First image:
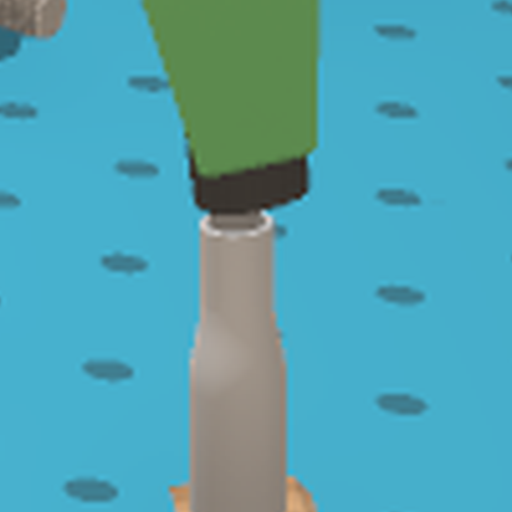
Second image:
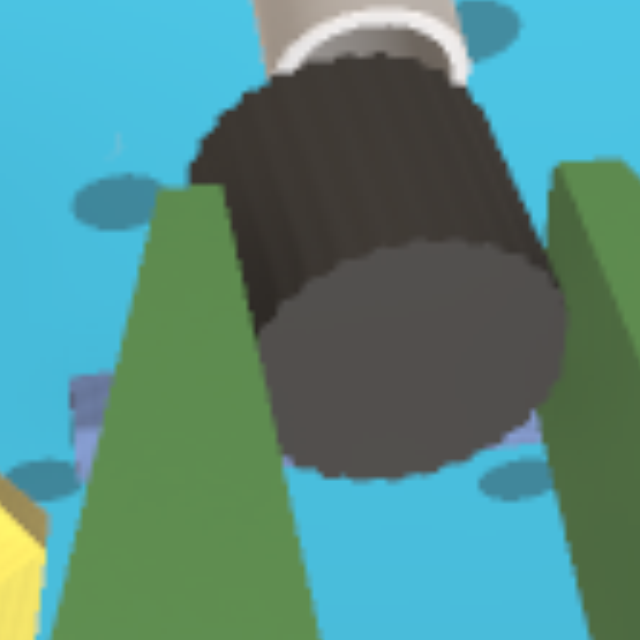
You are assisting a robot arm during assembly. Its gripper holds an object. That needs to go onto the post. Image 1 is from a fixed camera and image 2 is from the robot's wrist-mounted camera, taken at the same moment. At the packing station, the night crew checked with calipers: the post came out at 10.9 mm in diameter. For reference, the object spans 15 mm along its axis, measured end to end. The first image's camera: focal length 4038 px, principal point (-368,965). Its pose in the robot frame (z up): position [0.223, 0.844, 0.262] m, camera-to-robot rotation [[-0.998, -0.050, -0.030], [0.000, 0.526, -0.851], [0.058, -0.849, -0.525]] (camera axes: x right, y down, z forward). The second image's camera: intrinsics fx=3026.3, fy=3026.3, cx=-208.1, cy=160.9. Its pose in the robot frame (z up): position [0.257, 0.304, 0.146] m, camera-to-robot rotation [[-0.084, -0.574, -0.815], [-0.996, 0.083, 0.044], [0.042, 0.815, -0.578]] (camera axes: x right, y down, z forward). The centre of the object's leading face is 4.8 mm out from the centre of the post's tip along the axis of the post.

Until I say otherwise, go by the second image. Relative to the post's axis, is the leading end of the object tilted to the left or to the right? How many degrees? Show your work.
Leading end at (337,176)
10 mm back along its center line: (383,300)
If it were straight, that would be at (367,316)
The difference has a component of 19.4 px to the right
At about 19.6 px/mm, that's 19.4 / 19.6 = 1.0 mm
Its back end leans asin(1.0 / 10) = 6° that way, so its leading end points to the left
So: 6 degrees left

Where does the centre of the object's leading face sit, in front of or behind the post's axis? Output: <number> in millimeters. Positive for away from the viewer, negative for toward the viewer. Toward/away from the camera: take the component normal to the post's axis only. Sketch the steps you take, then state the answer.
The second image: leading end at (337,176), post at (370,83)
The first image: leading end at (252,195), post at (236,221)
Let g be the gap along the axis, d the offset away from the second image's camera, and s the offset to the right in the second image
s ≈ -2.8 mm
In the second image it looks 4.5 mm out along the axis: 0.72 g + 0.69 d + 0.01 s = 4.5
In the first image it looks 2.3 mm across the axis (right is positive): 0.95 d - 0.31 s = 2.3
Solving: g = 4.8 mm, d = 1.5 mm
So: +1.5

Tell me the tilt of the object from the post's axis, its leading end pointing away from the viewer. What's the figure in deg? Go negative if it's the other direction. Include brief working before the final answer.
If it were straight, the object would be seen about 48° from end-on
It's seen about 43° from end-on
Its back end leans 48 - 43 = 5° toward the viewer, so its leading end points away from the viewer
So: +5
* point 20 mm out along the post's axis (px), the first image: (235,91)
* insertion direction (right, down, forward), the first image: [0.09, 0.85, 0.52]
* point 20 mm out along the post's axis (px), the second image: (434,364)
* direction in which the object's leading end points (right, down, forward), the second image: [-0.10, -0.64, 0.76]
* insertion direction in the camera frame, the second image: [-0.03, -0.72, 0.69]
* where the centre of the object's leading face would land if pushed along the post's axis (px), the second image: (323,112)
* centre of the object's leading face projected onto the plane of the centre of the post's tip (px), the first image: (252,226)

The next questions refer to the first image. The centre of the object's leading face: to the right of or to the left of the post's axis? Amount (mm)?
2.3 mm right
